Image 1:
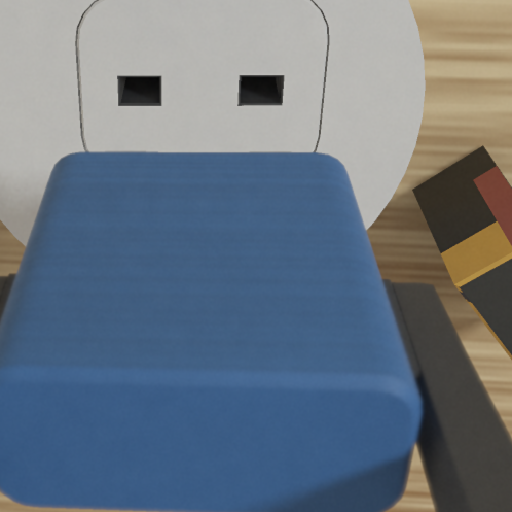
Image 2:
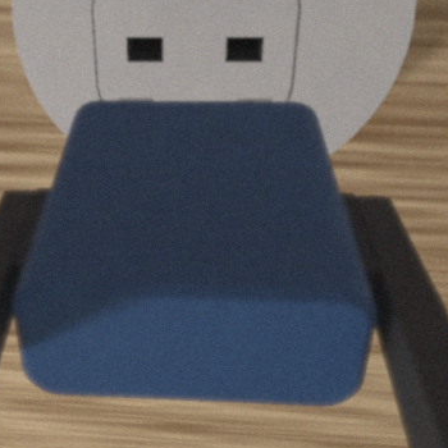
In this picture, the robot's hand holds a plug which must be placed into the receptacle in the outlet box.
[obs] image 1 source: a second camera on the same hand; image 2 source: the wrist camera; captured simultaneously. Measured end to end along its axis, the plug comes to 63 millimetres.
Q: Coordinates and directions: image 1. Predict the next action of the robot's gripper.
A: It's lined up and straight, so push it straight in.

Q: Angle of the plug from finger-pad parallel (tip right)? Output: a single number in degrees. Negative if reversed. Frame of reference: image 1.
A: 0
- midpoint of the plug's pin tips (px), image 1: [197, 161]
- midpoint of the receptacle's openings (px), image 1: [199, 90]
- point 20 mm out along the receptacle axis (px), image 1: [199, 135]
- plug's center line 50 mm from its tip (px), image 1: [194, 365]
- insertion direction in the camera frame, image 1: [0.08, -0.54, 0.84]
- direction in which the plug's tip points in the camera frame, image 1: [0.08, -0.54, 0.84]
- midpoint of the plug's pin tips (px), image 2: [194, 106]
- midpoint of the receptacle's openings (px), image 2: [194, 49]
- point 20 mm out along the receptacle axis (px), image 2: [193, 87]
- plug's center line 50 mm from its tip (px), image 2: [191, 279]
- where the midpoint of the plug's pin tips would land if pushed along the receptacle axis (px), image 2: [195, 48]
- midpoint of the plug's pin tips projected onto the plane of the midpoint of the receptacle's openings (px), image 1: [198, 92]
